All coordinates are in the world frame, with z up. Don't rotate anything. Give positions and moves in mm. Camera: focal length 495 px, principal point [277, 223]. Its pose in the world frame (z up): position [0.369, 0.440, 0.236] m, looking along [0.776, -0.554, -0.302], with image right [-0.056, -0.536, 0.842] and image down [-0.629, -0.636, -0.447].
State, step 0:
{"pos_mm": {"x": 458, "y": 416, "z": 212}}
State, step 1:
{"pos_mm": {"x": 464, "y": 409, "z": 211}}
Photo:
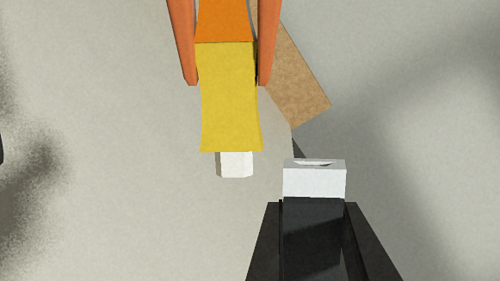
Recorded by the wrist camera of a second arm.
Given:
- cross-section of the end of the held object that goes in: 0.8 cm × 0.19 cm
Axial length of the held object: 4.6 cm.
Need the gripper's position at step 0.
{"x": 458, "y": 416, "z": 212}
